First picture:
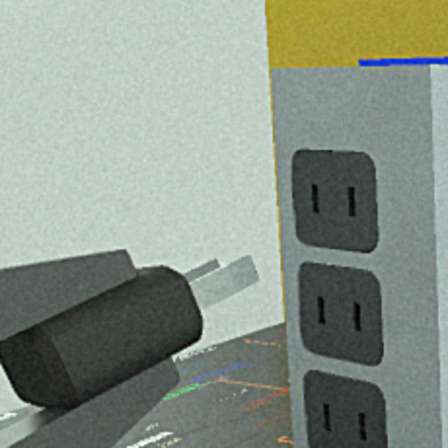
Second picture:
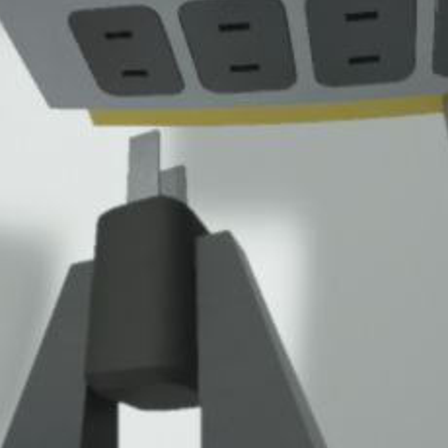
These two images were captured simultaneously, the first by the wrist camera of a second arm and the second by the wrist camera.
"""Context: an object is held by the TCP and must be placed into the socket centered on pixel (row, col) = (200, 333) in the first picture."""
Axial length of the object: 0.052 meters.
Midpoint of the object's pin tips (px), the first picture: (237, 269)
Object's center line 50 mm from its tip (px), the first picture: (33, 369)
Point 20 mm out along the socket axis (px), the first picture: (266, 209)
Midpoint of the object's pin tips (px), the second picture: (158, 151)
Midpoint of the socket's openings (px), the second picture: (127, 55)
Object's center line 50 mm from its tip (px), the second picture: (159, 390)
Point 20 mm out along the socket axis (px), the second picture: (102, 117)
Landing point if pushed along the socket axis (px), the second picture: (182, 64)
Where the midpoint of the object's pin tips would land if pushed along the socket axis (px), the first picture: (324, 253)

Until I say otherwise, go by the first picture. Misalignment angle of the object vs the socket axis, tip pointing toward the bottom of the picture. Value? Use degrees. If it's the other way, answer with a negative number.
-13.8

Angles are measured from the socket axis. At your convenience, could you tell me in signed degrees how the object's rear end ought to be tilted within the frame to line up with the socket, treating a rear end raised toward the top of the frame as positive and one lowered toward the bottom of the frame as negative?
+13.8°

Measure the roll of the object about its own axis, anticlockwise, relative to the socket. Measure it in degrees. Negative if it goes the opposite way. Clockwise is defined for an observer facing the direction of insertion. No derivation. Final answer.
9.4

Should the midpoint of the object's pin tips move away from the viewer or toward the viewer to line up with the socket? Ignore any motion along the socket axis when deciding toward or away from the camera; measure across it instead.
Toward

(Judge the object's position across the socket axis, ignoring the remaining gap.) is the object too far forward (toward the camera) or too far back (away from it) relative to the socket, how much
too far back, 6.4 mm

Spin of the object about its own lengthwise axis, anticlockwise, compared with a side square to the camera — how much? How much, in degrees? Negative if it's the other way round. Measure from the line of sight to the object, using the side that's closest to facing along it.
-12.0

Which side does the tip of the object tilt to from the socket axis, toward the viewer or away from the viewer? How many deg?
Toward, 2.0°

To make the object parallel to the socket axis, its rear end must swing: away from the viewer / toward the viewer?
Toward

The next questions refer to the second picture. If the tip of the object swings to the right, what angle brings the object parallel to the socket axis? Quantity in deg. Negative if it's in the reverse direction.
11.8

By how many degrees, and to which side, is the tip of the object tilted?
11.8° to the left
